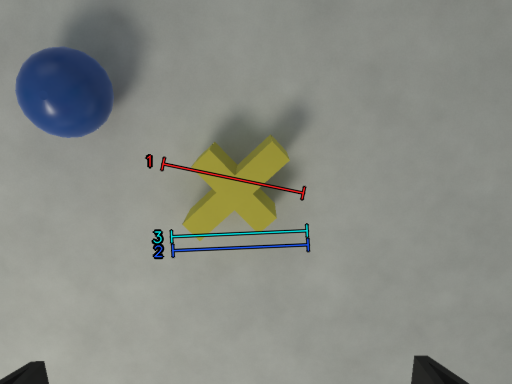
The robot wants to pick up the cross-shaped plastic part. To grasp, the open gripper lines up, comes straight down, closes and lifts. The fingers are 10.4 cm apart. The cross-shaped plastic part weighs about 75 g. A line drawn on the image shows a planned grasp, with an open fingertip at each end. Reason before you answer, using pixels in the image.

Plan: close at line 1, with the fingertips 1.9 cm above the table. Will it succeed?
Open fingertips: (163, 163) and (303, 193)
Way in: clear.
The fingers overlap it by 1.5 cm from their tips.
Width at the pads: 5.2 cm
Once gripped, the pads press on it about 20° from head-on.
Weight: about 75 g
Center of mass: (236, 186), 0.8 cm horizontally from the middle of where it's gripped
The pads can hold that.
Answer: Yes.
